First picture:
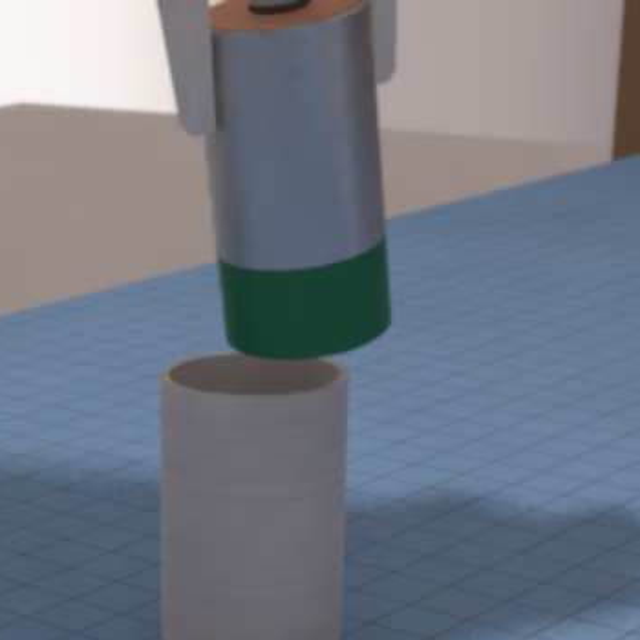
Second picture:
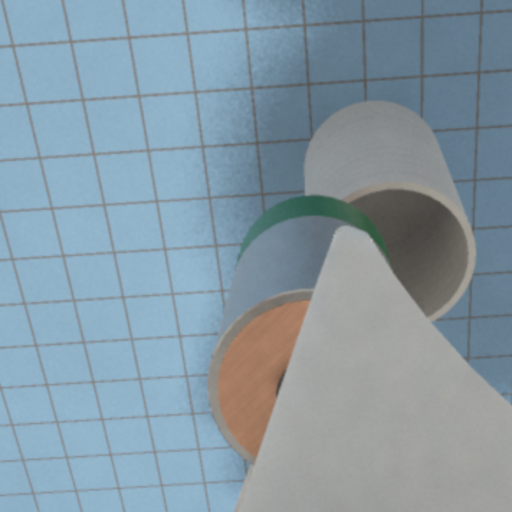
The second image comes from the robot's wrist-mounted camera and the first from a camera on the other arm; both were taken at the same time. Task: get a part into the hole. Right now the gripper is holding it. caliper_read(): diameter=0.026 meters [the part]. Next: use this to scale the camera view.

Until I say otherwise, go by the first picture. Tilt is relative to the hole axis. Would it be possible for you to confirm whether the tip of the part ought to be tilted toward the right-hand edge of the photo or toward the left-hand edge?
It ought to be tilted toward the left-hand edge.

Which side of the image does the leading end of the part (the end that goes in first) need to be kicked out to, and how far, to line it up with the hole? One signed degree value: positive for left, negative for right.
6°

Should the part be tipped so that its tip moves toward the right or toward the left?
Its tip should move toward the left.

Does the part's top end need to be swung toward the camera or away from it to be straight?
The top end needs to be swung away from the camera.

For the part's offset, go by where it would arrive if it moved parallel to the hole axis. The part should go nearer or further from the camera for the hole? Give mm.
Further, 12.4 mm.

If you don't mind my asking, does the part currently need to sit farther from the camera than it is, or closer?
farther

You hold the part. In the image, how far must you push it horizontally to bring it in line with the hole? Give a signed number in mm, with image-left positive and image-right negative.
+8.5 mm

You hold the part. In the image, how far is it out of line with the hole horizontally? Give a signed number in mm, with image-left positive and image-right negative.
-8.5 mm
